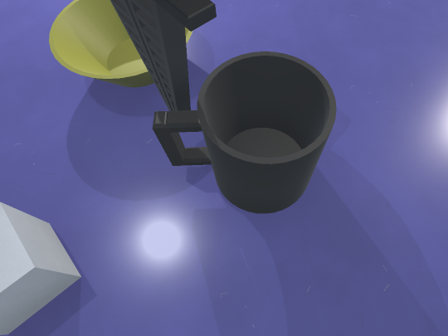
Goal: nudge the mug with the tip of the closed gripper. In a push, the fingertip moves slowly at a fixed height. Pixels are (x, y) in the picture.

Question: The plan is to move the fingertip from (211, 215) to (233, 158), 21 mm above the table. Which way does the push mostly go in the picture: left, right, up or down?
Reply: up

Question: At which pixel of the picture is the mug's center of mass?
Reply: (255, 145)

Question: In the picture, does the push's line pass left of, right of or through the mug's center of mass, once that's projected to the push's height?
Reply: Left of it

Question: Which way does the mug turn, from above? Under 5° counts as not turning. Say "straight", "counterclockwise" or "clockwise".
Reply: clockwise
